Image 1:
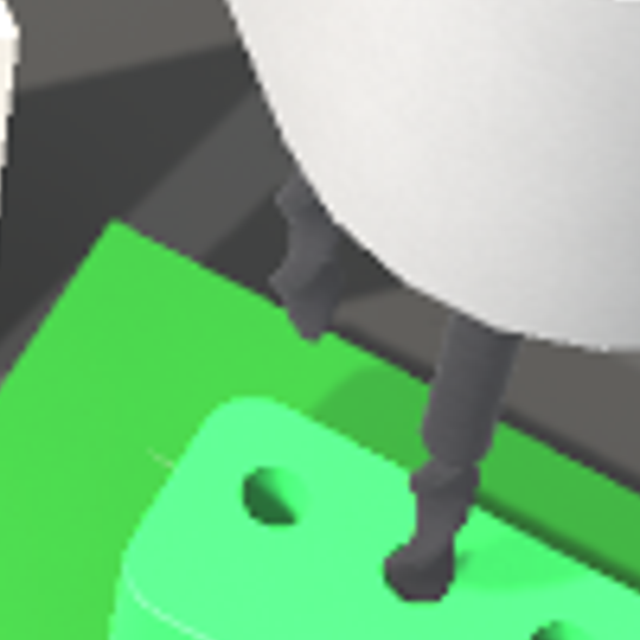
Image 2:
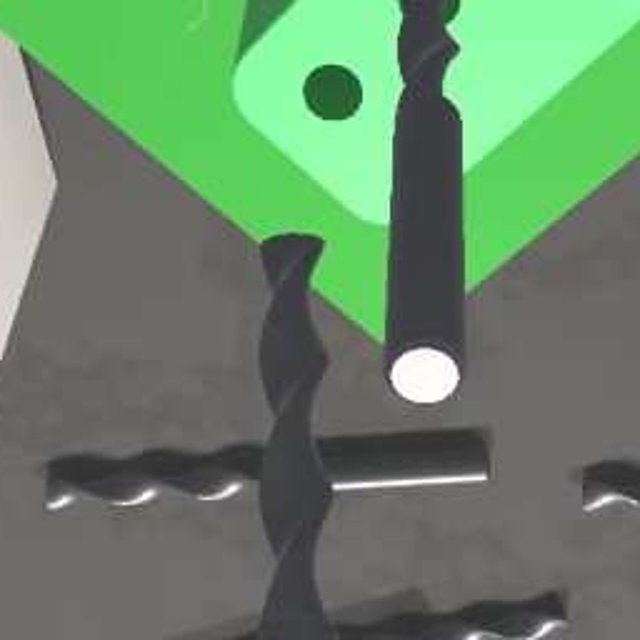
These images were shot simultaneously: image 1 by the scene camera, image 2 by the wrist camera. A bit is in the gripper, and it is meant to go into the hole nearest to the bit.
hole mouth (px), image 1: (274, 496)
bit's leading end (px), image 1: (303, 313)
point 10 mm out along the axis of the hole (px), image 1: (286, 444)
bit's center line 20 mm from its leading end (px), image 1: (310, 214)
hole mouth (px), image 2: (332, 93)
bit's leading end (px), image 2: (292, 245)
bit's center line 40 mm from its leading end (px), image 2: (297, 565)
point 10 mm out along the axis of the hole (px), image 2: (328, 139)
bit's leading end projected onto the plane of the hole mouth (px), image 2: (310, 92)
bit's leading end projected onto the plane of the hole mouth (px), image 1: (267, 474)

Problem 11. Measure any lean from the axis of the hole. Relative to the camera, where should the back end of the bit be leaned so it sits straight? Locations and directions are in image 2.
Toward the camera

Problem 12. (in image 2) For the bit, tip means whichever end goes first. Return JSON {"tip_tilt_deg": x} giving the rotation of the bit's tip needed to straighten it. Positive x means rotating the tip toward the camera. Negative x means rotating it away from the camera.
{"tip_tilt_deg": -6}

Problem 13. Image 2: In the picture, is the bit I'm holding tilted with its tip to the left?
Yes

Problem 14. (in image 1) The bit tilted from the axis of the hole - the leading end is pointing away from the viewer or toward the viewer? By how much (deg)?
away, 7 deg
